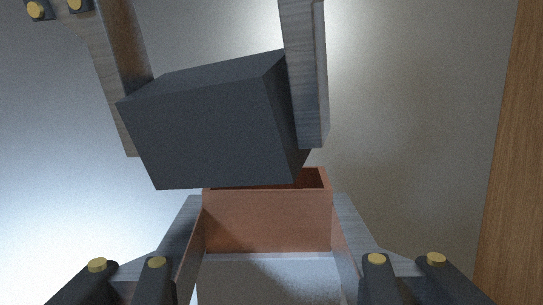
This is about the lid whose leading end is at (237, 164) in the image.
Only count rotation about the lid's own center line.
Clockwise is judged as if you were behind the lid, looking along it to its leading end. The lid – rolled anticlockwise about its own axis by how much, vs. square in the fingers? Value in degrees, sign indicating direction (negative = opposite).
-5

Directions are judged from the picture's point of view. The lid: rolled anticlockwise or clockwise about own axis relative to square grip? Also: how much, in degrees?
5° clockwise
